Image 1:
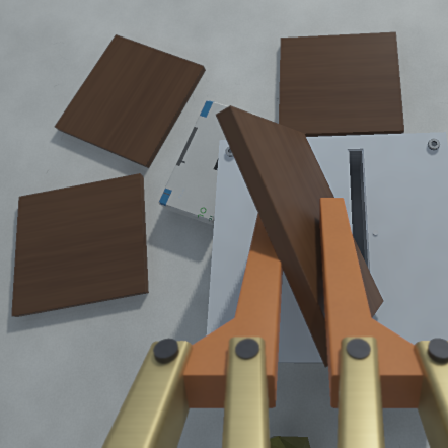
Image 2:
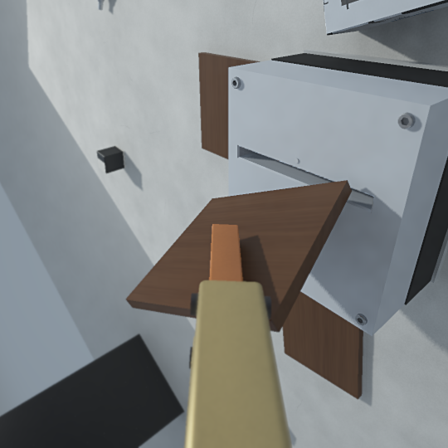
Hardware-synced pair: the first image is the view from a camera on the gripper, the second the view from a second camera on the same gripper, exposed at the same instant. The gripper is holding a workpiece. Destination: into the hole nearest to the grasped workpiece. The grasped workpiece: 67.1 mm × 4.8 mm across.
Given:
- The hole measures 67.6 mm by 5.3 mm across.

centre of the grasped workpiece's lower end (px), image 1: (336, 216)
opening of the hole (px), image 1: (359, 232)
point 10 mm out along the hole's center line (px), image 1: (360, 226)
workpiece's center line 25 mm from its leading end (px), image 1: (317, 220)
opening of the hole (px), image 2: (295, 174)
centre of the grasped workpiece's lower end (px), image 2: (272, 194)
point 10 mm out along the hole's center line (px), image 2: (279, 181)
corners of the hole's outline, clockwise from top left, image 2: (238, 146), (372, 197), (370, 210), (238, 157)
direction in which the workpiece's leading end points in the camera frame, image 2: [0.51, -0.62, 0.60]
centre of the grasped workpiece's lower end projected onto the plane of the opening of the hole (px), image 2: (285, 188)
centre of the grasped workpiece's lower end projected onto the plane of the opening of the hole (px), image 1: (337, 222)
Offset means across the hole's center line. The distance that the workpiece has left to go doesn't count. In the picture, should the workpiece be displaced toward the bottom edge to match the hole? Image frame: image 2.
No
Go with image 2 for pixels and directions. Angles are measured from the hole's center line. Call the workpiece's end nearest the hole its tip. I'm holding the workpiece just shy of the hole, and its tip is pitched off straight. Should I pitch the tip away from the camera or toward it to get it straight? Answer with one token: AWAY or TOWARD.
TOWARD
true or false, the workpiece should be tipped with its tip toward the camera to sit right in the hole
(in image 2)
true
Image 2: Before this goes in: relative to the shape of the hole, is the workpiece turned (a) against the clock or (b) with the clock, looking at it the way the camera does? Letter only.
a
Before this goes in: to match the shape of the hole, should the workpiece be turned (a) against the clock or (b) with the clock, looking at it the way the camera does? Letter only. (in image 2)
b
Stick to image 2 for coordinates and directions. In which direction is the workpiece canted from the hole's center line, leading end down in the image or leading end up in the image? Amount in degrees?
21 degrees up
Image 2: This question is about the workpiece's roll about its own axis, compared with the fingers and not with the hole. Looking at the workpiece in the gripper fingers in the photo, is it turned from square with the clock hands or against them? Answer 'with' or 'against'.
against
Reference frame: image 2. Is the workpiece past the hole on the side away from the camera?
Yes
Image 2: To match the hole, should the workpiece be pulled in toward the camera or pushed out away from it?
Pulled in
